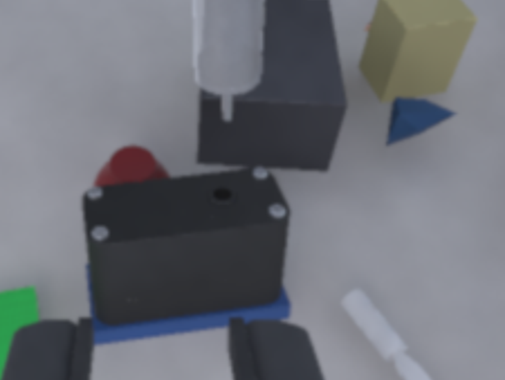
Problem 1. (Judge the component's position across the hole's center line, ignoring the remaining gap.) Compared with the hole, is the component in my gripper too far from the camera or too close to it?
It's too far from the camera.
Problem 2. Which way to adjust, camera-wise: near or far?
Near.
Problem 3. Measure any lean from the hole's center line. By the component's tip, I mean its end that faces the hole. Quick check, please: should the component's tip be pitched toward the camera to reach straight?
Yes
